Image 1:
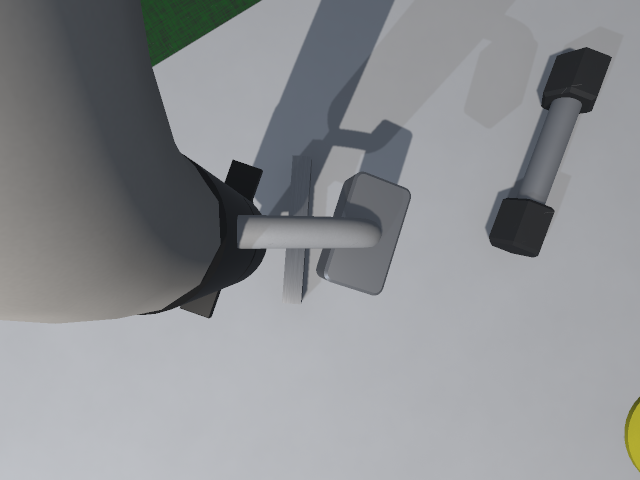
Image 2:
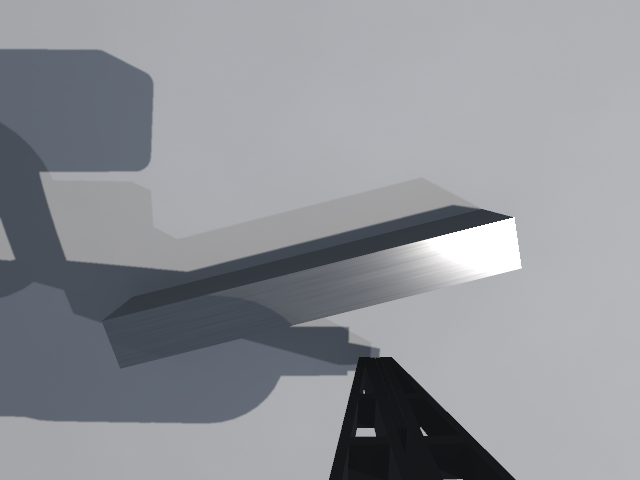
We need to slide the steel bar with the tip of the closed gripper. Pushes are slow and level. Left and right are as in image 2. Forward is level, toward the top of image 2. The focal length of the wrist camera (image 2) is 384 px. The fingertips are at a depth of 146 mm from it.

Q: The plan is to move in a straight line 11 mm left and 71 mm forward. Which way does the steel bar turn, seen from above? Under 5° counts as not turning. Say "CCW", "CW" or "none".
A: CCW

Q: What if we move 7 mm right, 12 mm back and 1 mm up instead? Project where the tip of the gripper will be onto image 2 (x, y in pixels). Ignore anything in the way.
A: [391, 397]

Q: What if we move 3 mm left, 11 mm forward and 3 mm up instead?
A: [368, 346]

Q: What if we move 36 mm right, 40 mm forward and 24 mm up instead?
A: [509, 286]
